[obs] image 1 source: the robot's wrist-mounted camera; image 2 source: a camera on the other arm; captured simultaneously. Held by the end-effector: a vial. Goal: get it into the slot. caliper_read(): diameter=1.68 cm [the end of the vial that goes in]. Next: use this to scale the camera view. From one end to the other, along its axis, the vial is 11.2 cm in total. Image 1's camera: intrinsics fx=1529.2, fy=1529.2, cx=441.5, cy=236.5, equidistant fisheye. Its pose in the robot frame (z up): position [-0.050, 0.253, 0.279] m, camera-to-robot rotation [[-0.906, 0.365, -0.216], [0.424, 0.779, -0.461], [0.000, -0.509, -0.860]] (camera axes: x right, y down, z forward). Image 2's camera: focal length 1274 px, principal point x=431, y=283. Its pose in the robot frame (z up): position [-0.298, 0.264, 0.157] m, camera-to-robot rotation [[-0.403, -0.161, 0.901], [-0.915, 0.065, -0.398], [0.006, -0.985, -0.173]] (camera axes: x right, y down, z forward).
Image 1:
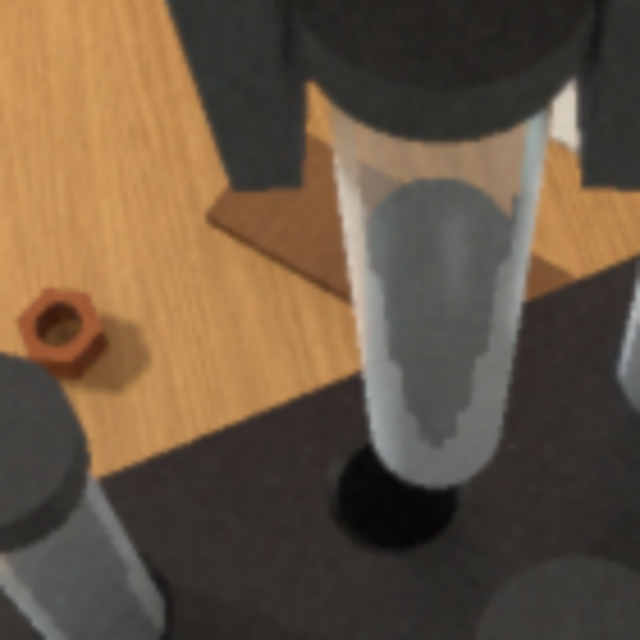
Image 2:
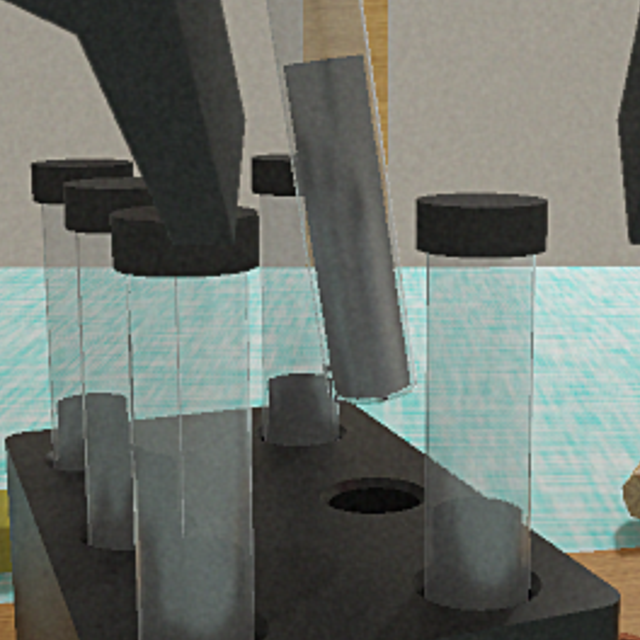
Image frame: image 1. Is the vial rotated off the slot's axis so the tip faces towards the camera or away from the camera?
away

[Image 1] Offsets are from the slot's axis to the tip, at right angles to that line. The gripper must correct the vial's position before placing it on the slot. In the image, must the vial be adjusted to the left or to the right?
To the left

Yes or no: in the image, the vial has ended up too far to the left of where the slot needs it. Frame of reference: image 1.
No
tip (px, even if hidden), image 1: x=436, y=425
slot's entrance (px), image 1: x=397, y=488
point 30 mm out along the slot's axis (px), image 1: x=391, y=401
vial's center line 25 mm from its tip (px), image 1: x=436, y=368
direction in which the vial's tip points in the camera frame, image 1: [-0.01, 0.38, 0.92]
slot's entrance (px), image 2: x=374, y=494
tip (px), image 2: x=373, y=393
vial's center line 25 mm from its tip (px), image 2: x=353, y=262
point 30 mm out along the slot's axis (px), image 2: x=373, y=343
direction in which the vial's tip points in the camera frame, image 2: [0.14, 0.97, 0.18]
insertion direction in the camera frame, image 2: [-0.01, 0.98, 0.17]
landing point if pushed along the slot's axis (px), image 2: x=373, y=504
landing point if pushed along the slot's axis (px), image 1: x=436, y=486

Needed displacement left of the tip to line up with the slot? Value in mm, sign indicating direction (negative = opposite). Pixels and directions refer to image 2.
-0.1
